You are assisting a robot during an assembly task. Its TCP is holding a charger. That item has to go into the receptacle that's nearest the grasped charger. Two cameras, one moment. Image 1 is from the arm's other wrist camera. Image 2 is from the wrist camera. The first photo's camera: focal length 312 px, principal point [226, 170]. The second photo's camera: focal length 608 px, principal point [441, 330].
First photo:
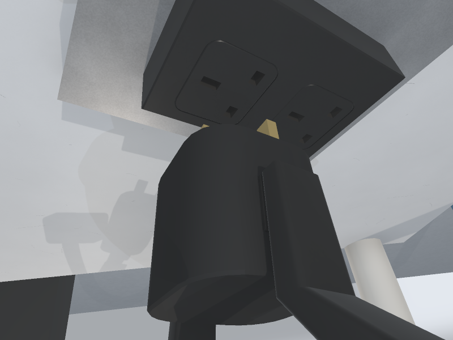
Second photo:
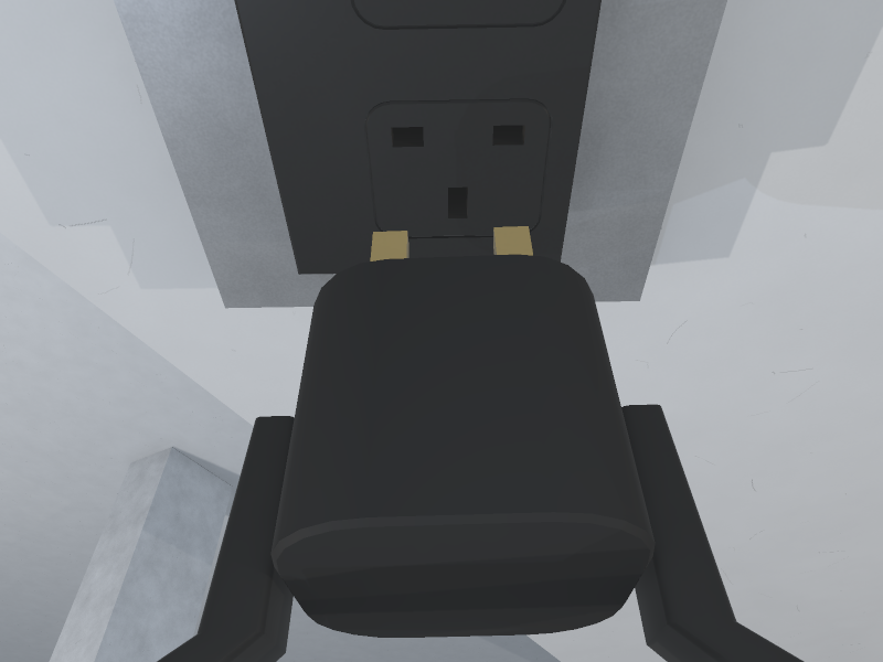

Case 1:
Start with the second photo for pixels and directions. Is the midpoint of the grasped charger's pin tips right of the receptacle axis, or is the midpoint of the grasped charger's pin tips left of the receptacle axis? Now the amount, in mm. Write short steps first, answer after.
Tip at [452, 273], receptacle at [458, 175]
Gap along the axis ≈ 30.6 mm
Pushed straight in, it lands at [449, 188]
Its miss has a component of 9.3 px left
Scale that way ≈ 4.35 px/mm
Offset = 9.3 / 4.35 = 2.1 mm
=> 2.1 mm left
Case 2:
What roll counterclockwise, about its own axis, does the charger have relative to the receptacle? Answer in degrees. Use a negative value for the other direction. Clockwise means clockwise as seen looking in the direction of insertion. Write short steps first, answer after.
Across its tip, its midline runs from [380, 275] to [524, 270]
Matched to the receptacle, that would run from [380, 274] to [523, 271]
So it's rolled about 1° counterclockwise
=> 1
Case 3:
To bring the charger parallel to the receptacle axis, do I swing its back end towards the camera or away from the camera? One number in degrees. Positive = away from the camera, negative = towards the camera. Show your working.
If it were straight, the charger would be seen about 40° from end-on
It's seen about 43° from end-on
Its back end leans 43 - 40 = 3° away from the camera, so its tip points towards the camera
=> -3
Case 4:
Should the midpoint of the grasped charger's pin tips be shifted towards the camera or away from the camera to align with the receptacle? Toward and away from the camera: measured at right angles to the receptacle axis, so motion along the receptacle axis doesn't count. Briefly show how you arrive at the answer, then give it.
The second photo: tip at [452, 273], receptacle at [458, 175]
The first photo: tip at [228, 136], receptacle at [225, 89]
Let g be the gap along the axis, d the offset away from the second photo's camera, and s the offset to the right in the second photo
s ≈ -2.1 mm
In the second photo it looks 18.6 mm out along the axis: 0.51 g + 0.86 d + 0.01 s = 18.6
In the first photo it looks 17.1 mm out along the axis: 0.65 g - 0.44 d + 0.61 s = 17.1
Solving: g = 30.6 mm, d = 3.5 mm
=> towards
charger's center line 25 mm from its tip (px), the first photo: [233, 191]
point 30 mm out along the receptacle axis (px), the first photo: [233, 140]
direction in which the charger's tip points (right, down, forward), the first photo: [-0.06, -0.80, 0.60]
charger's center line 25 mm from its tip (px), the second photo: [455, 374]
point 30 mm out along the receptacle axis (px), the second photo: [462, 256]
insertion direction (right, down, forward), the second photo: [-0.01, -0.71, 0.71]
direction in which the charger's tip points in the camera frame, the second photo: [-0.01, -0.75, 0.66]
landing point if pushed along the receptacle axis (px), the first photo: [220, 83]
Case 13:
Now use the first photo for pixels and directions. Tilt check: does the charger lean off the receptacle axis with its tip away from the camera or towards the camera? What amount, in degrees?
2° away
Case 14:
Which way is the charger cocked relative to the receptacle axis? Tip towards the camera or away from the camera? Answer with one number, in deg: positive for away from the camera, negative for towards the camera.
2
